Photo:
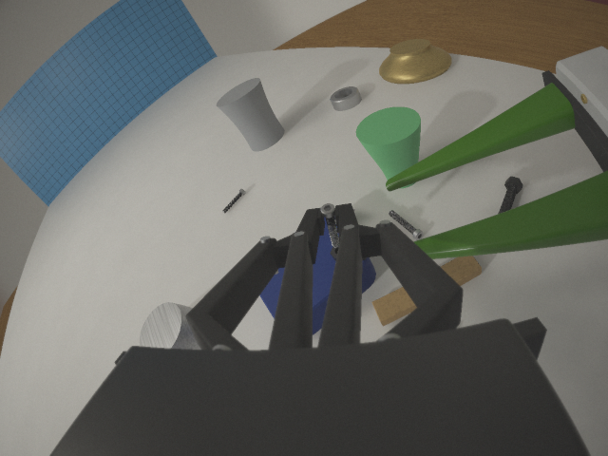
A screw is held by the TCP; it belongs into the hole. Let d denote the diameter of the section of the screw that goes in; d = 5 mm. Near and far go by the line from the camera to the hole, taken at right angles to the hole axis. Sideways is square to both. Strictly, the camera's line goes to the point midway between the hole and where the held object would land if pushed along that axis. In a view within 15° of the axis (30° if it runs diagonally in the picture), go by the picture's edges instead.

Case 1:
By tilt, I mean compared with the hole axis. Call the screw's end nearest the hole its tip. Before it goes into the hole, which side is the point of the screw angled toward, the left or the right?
It's angled toward the left.

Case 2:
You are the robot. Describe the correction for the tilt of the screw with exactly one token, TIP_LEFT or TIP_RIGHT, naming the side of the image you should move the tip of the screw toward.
TIP_RIGHT

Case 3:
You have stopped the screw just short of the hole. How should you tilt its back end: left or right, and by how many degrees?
Left, 11°

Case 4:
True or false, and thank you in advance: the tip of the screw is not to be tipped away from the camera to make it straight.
True

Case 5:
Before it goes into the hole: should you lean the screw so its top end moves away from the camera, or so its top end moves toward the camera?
away

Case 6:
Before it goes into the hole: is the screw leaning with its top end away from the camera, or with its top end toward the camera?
toward
